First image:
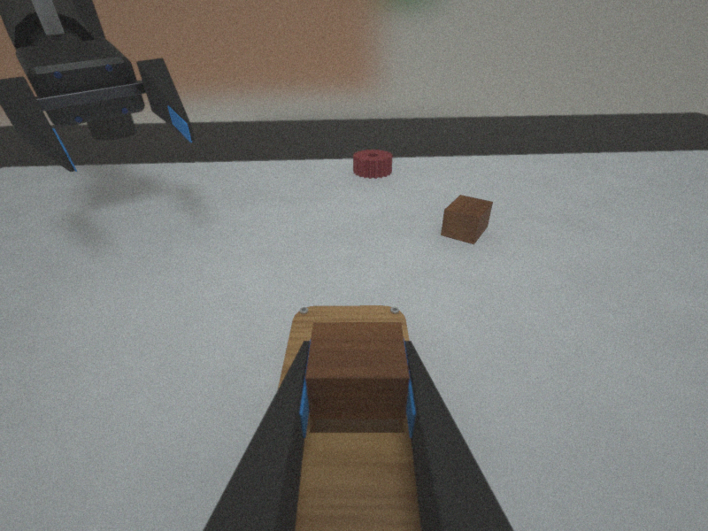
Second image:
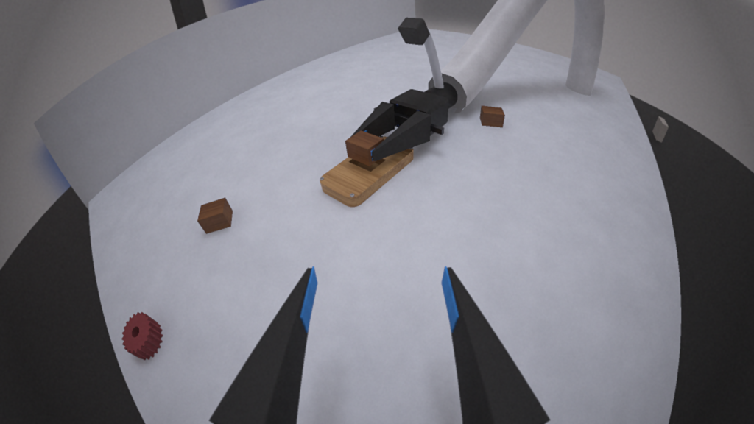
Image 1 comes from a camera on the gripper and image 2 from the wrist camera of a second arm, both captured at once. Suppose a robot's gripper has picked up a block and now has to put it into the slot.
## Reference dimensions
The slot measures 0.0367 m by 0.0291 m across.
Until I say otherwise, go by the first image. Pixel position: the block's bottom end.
(357, 388)
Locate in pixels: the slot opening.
(356, 400)
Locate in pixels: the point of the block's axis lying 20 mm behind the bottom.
(357, 354)
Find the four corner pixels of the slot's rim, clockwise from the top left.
(316, 373), (397, 372), (404, 432), (309, 432)
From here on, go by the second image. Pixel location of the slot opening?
(367, 160)
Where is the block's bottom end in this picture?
(366, 156)
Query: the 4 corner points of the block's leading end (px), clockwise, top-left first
(347, 157), (362, 146), (384, 155), (369, 166)
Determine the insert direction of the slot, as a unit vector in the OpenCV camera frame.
[0.08, 0.69, 0.72]
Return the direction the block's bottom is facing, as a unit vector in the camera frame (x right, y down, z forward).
[0.08, 0.69, 0.72]
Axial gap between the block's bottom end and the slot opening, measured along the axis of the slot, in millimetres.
7.2 mm
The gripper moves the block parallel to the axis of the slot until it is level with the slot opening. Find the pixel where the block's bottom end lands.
(366, 160)
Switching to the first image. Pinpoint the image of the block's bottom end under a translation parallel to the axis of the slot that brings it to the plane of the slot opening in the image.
(357, 399)
